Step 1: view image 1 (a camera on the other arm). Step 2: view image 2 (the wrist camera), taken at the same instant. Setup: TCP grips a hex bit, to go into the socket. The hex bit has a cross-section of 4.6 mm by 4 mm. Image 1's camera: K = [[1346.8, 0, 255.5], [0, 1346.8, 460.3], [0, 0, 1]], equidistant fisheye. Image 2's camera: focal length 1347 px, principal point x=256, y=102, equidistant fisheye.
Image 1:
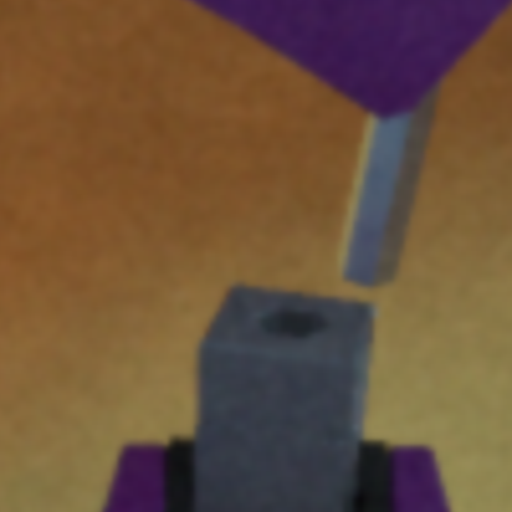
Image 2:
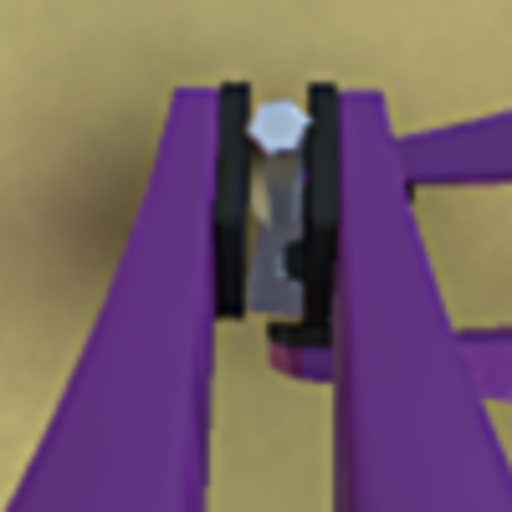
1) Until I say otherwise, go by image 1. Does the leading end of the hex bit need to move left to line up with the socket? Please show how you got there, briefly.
Tip at x=365, y=275, socket at x=290, y=320
Gap along the axis ≈ 2.8 mm
Pushed straight in, it lands at x=362, y=308
Its miss has a component of 70.0 px right
Scale that way ≈ 13.46 px/mm
Offset = 70.0 / 13.46 = 5.2 mm
Answer: Yes
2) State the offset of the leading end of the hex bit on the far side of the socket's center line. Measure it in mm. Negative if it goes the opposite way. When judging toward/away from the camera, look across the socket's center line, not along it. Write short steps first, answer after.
Tip at x=365, y=275, socket at x=290, y=320
Gap along the axis ≈ 2.8 mm
Pushed straight in, it lands at x=362, y=308
Its miss has a component of 17.5 px away from the camera
Scale that way ≈ 5.93 px/mm
Offset = 17.5 / 5.93 = 3.0 mm
Answer: 3.0
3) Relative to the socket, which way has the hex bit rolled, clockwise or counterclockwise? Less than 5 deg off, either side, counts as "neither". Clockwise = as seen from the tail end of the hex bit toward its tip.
Clockwise
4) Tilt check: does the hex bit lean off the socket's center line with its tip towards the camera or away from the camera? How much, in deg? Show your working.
If it were straight, the hex bit would be seen about 66° from end-on
It's seen about 64° from end-on
Its tail end leans 66 - 64 = 2° towards the camera, so its tip points away from the camera
Answer: Away, 2 deg
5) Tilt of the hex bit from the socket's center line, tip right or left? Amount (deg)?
Left, 7 deg
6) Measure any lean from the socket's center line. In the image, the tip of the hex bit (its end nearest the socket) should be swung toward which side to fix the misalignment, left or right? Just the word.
right
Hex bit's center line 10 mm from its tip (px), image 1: x=392, y=152
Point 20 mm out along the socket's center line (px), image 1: x=308, y=56
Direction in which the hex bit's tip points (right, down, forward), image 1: [-0.16, 0.81, 0.57]
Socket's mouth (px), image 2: x=305, y=261
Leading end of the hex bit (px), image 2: x=276, y=205
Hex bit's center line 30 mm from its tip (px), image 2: x=277, y=132
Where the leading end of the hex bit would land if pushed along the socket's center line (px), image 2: x=277, y=207
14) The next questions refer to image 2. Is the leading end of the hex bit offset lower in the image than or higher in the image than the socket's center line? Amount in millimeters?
Higher, 5.3 mm
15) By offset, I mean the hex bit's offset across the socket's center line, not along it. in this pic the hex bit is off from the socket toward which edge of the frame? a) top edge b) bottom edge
a
